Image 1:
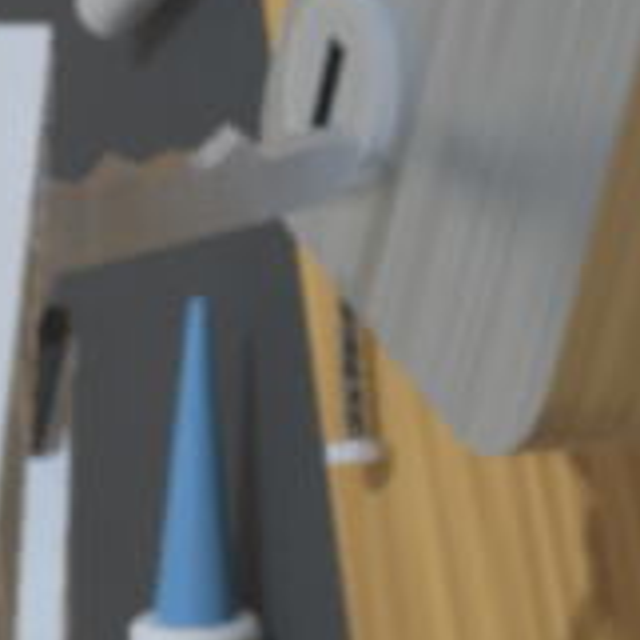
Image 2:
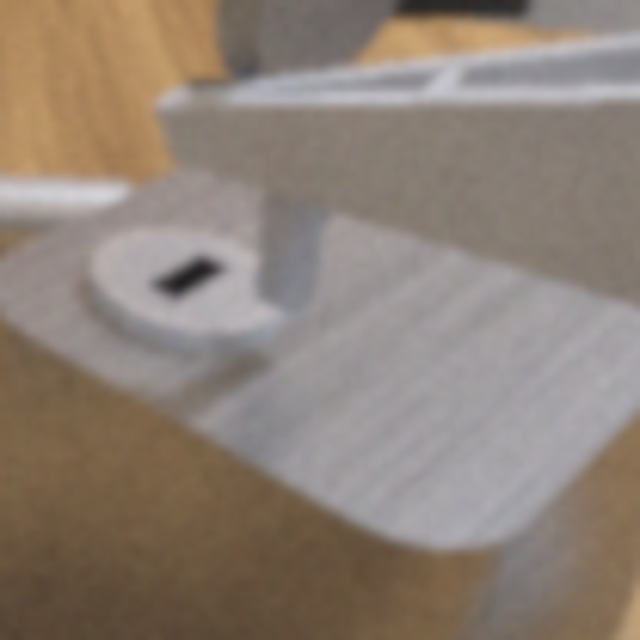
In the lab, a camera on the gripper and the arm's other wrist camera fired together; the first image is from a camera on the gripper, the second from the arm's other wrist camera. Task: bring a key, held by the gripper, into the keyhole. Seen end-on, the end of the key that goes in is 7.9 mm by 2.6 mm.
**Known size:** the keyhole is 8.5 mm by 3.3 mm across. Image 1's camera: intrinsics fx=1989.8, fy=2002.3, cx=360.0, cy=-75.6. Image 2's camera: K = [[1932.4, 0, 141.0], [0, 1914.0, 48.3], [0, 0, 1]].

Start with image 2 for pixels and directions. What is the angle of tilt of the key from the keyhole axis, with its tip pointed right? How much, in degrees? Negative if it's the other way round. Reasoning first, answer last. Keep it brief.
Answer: Tip at (291, 305)
20 mm back along its center line: (311, 120)
If it were straight, that would be at (341, 96)
The difference has a component of 25.4 px left
At about 12.72 px/mm, that's 25.4 / 12.72 = 2.0 mm
Its back end leans asin(2.0 / 20) = 6° that way, so its tip points right
Answer: 6

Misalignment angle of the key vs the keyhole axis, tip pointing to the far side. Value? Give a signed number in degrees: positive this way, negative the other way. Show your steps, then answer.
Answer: If it were straight, the key would be seen about 60° from end-on
It's seen about 47° from end-on
Its back end leans 60 - 47 = 13° to the near side, so its tip points to the far side
Answer: 13

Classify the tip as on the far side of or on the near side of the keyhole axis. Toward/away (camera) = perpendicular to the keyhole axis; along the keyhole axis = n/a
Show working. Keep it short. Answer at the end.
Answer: Image 2: tip at (291, 305), keyhole at (189, 277)
Image 1: tip at (354, 144), keyhole at (328, 88)
Let g be the gap along the axis, d the offset away from image 2's camera, and s the offset to the right in image 2
s ≈ 9.1 mm
In image 2 it looks -0.5 mm out along the axis: 0.86 g + 0.5 d - 0.02 s = -0.5
In image 1 it looks 4.3 mm across the axis (down is positive): -1.0 d - 0.04 s = 4.3
Solving: g = 2.3 mm, d = -4.7 mm
Answer: Near side

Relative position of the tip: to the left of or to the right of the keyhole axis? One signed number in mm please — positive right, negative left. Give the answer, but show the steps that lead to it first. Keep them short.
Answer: Tip at (291, 305), keyhole at (189, 277)
Gap along the axis ≈ 2.3 mm
Pushed straight in, it lands at (286, 328)
Its miss has a component of 105.7 px right
Scale that way ≈ 11.67 px/mm
Offset = 105.7 / 11.67 = 9.1 mm
Answer: 9.1
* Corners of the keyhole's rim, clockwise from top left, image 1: (331, 33), (347, 50), (325, 143), (309, 125)
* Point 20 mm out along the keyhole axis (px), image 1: (102, 84)
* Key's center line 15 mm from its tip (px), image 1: (175, 188)
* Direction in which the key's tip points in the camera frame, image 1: [0.90, -0.18, 0.39]
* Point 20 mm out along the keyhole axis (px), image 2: (232, 74)
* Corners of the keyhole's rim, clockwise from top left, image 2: (145, 285), (201, 254), (231, 269), (176, 302)
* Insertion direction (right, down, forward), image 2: [-0.17, 0.90, 0.40]
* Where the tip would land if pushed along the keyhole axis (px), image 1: (380, 144)

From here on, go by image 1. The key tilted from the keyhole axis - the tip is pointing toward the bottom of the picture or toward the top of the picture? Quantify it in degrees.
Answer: 13° up

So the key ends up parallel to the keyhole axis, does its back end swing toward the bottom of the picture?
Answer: No
